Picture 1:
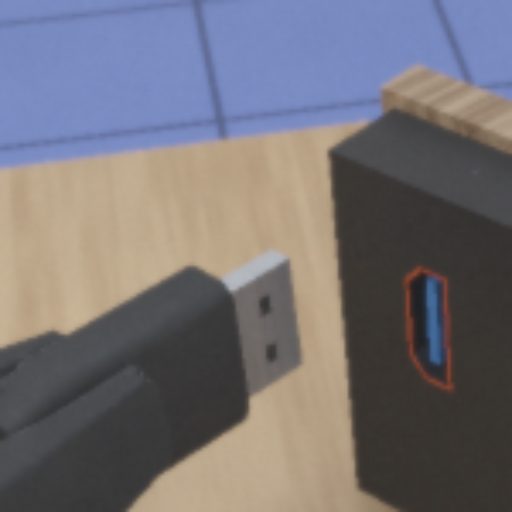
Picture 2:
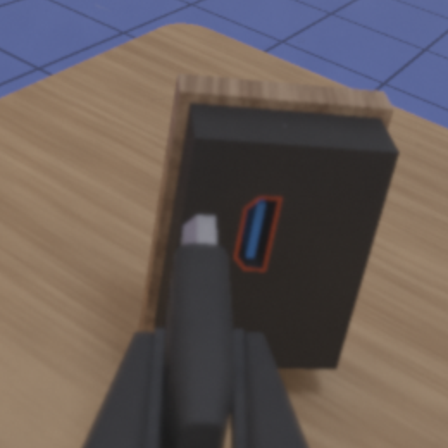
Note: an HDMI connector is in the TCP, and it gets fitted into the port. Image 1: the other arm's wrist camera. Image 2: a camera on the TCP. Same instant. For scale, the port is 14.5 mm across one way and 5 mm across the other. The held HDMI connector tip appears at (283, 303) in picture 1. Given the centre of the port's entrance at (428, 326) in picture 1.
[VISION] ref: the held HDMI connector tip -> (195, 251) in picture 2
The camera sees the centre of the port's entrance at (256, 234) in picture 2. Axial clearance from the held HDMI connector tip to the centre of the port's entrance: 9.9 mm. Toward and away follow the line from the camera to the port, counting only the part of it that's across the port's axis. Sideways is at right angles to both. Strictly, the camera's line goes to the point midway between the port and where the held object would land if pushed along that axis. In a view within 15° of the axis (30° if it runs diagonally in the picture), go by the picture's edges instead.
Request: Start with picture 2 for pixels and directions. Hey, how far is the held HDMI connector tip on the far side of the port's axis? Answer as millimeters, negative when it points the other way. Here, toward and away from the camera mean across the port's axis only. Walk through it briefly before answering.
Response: Picture 2: leading end at (195, 251), port at (256, 234)
Picture 1: leading end at (283, 303), port at (428, 326)
Let g be the gap along the axis, d the offset away from picture 2's camera, and s the offset to the right in picture 2
s ≈ -10.1 mm
In picture 2 it looks 0.4 mm out along the axis: 0.64 g + 0.77 d + 0.04 s = 0.4
In picture 1 it looks -11.4 mm across the axis (down is positive): 0.85 d + 0.52 s = -11.4
Solving: g = 10.0 mm, d = -7.2 mm
Answer: -7.2
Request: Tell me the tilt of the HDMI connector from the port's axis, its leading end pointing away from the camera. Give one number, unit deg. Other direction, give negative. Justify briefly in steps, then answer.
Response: If it were straight, the HDMI connector would be seen about 40° from end-on
It's seen about 39° from end-on
Its back end leans 40 - 39 = 1° toward the camera, so its leading end points away from the camera
Answer: +1
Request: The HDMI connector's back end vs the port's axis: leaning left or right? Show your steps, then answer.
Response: Leading end at (195, 251)
30 mm back along its center line: (197, 415)
If it were straight, that would be at (215, 416)
The difference has a component of 17.9 px left
At about 8.35 px/mm, that's 17.9 / 8.35 = 2.1 mm
Its back end leans asin(2.1 / 30) = 4° that way, so its leading end points right
Answer: left
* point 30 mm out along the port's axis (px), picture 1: (236, 472)
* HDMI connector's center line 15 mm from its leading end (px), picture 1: (176, 369)
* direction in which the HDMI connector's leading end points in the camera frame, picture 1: [0.64, -0.44, 0.63]
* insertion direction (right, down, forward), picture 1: [0.58, -0.46, 0.67]
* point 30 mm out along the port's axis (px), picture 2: (288, 376)
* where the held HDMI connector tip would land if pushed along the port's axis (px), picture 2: (190, 211)
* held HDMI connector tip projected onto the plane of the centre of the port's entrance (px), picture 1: (345, 260)
